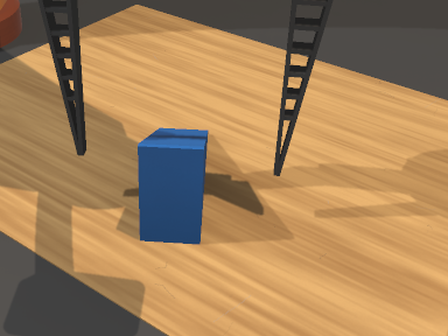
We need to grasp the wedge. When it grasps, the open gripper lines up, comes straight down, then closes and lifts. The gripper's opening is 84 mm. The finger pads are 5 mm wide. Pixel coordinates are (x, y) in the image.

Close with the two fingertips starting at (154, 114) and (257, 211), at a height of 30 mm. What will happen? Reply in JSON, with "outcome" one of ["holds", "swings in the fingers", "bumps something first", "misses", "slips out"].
{"outcome": "slips out"}
